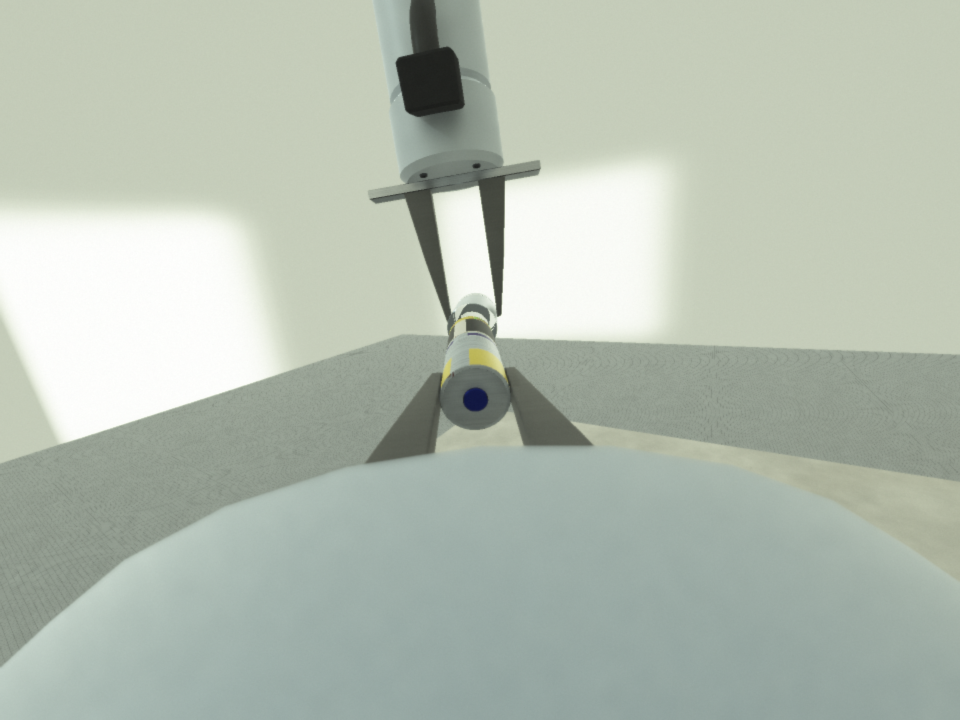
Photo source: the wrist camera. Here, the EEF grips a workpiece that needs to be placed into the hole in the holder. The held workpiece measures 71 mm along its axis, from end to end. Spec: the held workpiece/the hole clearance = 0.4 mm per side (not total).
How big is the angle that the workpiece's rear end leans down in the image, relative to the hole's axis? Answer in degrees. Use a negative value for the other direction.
0

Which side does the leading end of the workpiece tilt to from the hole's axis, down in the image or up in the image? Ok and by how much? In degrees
0°

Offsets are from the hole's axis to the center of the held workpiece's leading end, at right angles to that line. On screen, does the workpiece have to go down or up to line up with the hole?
Down

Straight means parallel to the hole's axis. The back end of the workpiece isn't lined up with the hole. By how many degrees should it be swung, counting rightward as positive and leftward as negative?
-5°

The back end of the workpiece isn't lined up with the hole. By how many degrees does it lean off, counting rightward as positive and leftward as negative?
+5°
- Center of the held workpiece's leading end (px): (470, 337)
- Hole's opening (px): (472, 328)
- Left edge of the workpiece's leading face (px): (448, 338)
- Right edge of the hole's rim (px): (488, 328)
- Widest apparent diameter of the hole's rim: 34 px
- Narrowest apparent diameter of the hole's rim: 33 px
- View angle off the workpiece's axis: 15°

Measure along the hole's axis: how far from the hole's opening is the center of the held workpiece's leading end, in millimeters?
Unclear from nearly end-on: about 53 to 78 mm. A side view would settle it.
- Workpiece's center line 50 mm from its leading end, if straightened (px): (461, 375)
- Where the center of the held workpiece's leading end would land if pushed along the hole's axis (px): (477, 312)
